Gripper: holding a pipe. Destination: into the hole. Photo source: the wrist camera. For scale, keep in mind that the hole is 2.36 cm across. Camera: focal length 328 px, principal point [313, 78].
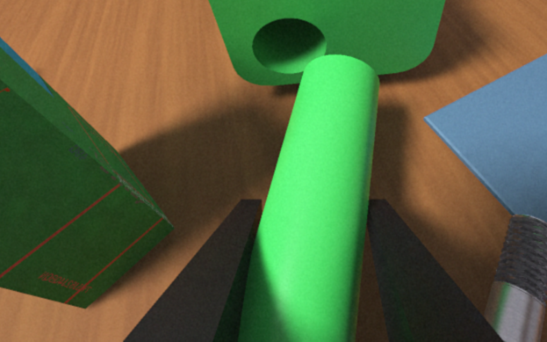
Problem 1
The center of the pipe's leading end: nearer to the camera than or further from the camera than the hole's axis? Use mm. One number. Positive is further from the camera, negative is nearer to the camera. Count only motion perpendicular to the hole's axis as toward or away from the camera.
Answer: +4.2

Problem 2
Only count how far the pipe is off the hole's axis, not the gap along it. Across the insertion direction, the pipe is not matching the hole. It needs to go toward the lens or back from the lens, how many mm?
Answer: Toward the lens, 4.2 mm.

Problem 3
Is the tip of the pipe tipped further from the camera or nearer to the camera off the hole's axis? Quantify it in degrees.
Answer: Nearer, 2.2°

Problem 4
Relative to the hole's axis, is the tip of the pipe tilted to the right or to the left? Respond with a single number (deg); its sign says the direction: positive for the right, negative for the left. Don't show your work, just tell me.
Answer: +15.8

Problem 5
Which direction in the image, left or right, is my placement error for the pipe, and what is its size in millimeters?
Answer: Right, 14.7 mm

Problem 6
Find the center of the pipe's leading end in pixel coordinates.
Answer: [340, 81]

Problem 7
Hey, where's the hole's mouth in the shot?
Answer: [289, 47]

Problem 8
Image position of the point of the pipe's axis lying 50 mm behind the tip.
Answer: [305, 266]

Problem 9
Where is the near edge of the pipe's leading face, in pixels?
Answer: [340, 55]

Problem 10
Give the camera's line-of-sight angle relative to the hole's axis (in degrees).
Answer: 42.1°

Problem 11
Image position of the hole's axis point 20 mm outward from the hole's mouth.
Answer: [291, 96]

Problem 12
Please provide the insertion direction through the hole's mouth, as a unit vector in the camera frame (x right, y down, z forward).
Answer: [-0.07, -0.74, 0.67]

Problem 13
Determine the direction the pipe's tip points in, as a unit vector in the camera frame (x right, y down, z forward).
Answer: [0.20, -0.76, 0.62]

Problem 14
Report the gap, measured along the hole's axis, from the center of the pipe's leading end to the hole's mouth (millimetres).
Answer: 12.7 mm

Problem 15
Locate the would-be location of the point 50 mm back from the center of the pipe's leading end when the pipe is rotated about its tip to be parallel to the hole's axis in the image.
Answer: [372, 268]

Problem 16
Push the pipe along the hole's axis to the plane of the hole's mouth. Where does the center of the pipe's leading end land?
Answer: [335, 52]

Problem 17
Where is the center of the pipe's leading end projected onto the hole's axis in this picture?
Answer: [290, 77]

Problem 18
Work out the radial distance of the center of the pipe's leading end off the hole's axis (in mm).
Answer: 15.3 mm
